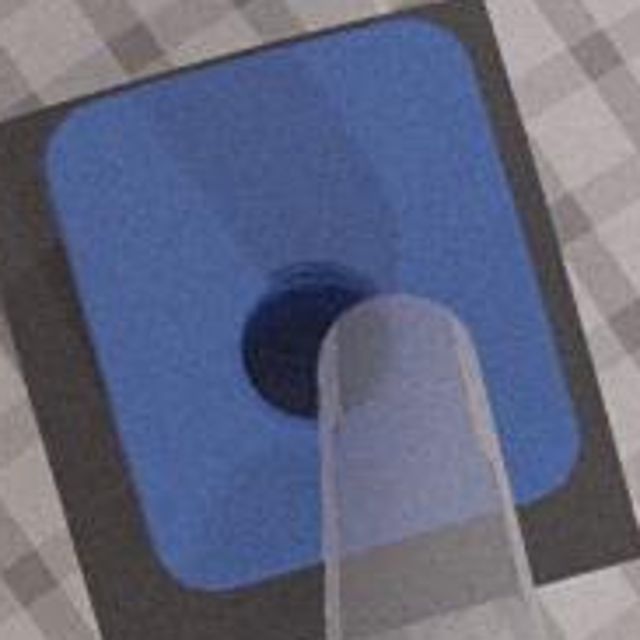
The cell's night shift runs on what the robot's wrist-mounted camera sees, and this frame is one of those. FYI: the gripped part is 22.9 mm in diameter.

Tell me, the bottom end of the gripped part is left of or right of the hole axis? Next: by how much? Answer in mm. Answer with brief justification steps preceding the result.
Bottom at (397, 364), hole at (315, 344)
Gap along the axis ≈ 14.4 mm
Pushed straight in, it lands at (389, 373)
Its miss has a component of 73.5 px right
Scale that way ≈ 6.48 px/mm
Offset = 73.5 / 6.48 = 11.3 mm
Answer: right, 11.3 mm
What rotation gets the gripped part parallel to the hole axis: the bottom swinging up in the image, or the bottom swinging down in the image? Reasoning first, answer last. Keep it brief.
Bottom at (397, 364)
50 mm back along its center line: (420, 531)
If it were straight, that would be at (434, 323)
The difference has a component of 205.6 px down in the image
At about 8.54 px/mm, that's 205.6 / 8.54 = 24.1 mm
Its upper end leans asin(24.1 / 50) = 29° that way, so its bottom points up in the image
Answer: down
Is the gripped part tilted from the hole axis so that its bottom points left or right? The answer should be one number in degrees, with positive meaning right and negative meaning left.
1
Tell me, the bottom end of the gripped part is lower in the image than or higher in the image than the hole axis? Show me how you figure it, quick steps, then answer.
Bottom at (397, 364), hole at (315, 344)
Gap along the axis ≈ 14.4 mm
Pushed straight in, it lands at (389, 373)
Its miss has a component of 28.3 px down in the image
Scale that way ≈ 6.38 px/mm
Offset = 28.3 / 6.38 = 4.4 mm
Answer: lower
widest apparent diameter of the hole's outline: 152 px
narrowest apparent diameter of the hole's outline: 148 px
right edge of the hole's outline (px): (391, 344)
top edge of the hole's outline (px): (315, 270)
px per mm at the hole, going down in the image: 6.4
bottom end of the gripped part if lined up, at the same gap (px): (319, 333)
